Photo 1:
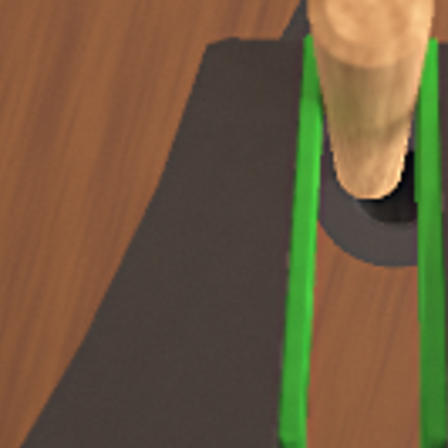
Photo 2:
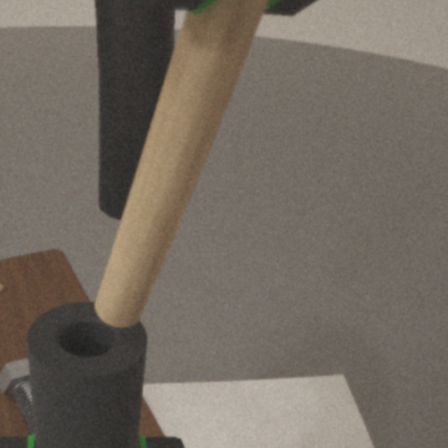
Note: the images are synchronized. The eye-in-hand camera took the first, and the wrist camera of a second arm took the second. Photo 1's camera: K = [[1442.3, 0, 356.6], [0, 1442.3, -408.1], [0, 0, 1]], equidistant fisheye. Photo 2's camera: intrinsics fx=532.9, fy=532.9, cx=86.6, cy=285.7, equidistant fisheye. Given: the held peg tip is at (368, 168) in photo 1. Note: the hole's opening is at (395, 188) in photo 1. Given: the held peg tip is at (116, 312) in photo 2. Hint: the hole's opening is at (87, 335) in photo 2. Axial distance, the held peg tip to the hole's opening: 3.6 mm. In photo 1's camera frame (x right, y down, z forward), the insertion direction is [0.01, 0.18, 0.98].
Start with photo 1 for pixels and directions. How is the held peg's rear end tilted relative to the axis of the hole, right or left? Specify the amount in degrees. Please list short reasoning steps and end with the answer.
Leading end at (368, 168)
50 mm back along its center line: (370, 25)
If it were straight, that would be at (364, 423)
The difference has a component of 5.4 px right
At about 25.0 px/mm, that's 5.4 / 25.0 = 0.2 mm
Its rear end leans asin(0.2 / 50) = 0° that way
=> 0°
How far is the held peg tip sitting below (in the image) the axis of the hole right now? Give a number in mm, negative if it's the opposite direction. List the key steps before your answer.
Leading end at (368, 168), hole at (395, 188)
Gap along the axis ≈ 3.6 mm
Pushed straight in, it lands at (368, 158)
Its miss has a component of 29.7 px up in the image
Scale that way ≈ 12.51 px/mm
Offset = 29.7 / 12.51 = 2.4 mm
=> -2.4
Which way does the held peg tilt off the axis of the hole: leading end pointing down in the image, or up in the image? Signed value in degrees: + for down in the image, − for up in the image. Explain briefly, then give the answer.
Leading end at (368, 168)
50 mm back along its center line: (370, 25)
If it were straight, that would be at (364, 423)
The difference has a component of 383.8 px up in the image
At about 23.41 px/mm, that's 383.8 / 23.41 = 16.4 mm
Its rear end leans asin(16.4 / 50) = 19° that way, so its leading end points down in the image
=> 19
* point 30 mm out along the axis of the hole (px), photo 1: (403, 305)
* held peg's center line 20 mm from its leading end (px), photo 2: (175, 152)
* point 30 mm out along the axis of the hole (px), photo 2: (87, 44)
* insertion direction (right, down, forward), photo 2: [0.00, 0.84, 0.54]
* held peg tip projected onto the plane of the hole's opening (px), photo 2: (115, 340)
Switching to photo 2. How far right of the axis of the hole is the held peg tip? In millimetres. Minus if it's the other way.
3.1
